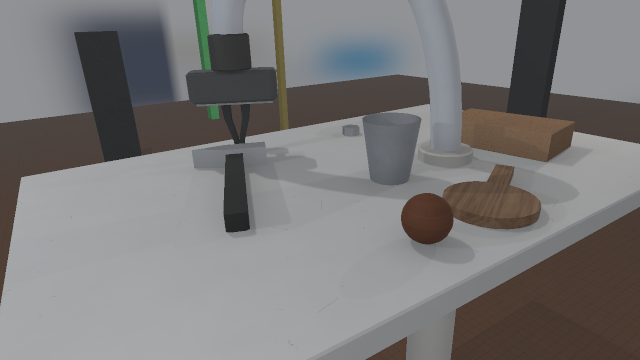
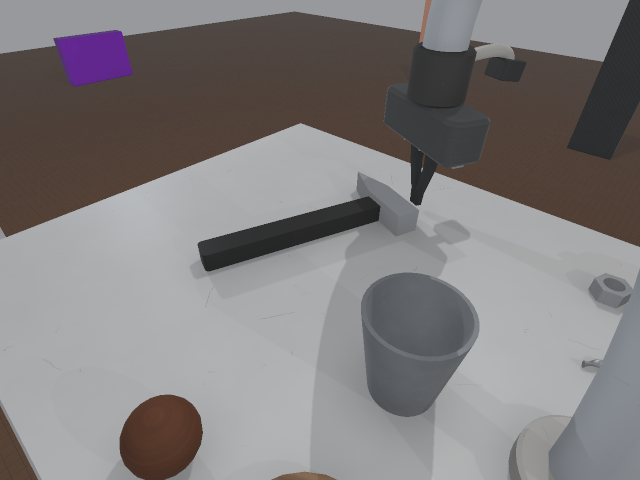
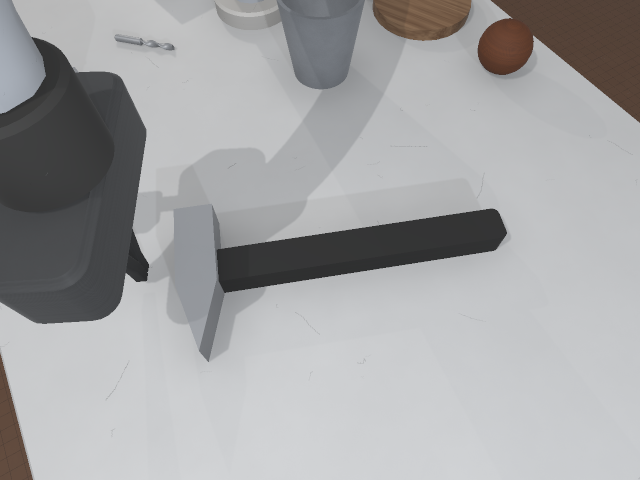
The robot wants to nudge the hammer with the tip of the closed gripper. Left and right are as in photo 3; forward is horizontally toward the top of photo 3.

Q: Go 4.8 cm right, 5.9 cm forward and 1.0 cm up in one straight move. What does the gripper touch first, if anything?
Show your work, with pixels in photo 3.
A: Path of the gripper's tip: (142, 272) to (206, 204)
Height above the table: 1.0 cm to 2.0 cm
After 3.5 cm, a finger hits the hammer at (173, 220).
Answer: The hammer
